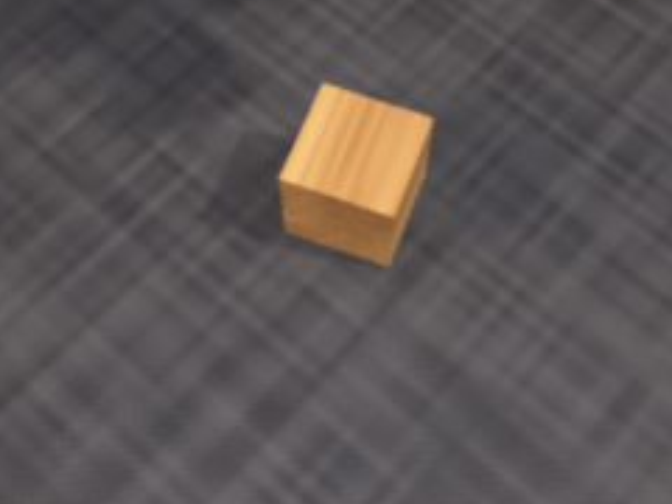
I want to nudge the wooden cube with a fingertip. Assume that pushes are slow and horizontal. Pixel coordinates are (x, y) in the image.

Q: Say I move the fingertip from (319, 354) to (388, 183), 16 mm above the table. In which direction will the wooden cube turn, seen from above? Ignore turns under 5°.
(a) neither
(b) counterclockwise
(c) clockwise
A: b
